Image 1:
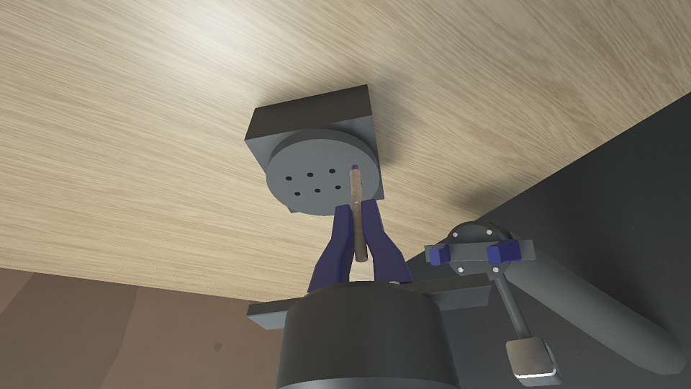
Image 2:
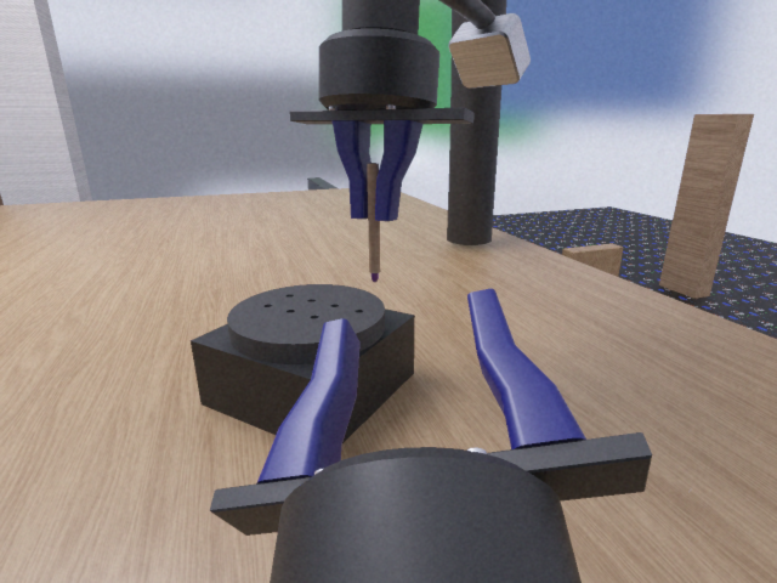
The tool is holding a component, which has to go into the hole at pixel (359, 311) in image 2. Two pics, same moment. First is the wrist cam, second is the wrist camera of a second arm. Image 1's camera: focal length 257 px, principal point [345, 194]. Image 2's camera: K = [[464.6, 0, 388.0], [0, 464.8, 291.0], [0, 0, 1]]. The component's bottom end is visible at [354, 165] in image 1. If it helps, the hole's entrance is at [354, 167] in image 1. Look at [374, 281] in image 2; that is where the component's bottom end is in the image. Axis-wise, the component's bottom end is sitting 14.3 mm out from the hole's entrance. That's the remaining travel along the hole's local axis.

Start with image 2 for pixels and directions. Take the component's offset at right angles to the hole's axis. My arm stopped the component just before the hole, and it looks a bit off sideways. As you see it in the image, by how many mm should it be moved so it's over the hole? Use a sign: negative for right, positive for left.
+9.8 mm
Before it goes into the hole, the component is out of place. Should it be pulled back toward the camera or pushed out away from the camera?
Pulled back
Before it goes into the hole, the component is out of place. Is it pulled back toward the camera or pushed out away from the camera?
Pushed out
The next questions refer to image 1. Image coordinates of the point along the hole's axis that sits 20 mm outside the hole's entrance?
[356, 186]
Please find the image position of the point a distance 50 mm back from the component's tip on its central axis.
[359, 226]
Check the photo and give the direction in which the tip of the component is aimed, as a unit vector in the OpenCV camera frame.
[-0.03, -0.77, 0.64]
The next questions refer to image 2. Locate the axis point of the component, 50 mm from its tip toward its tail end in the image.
[373, 200]
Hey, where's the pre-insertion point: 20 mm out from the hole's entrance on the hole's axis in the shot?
[358, 279]
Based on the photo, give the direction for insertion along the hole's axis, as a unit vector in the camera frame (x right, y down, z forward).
[0.01, 0.94, 0.34]
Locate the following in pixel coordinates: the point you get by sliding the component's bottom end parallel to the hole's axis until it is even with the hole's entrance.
[375, 303]
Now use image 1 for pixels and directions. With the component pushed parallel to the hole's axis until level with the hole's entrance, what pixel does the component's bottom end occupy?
[353, 152]
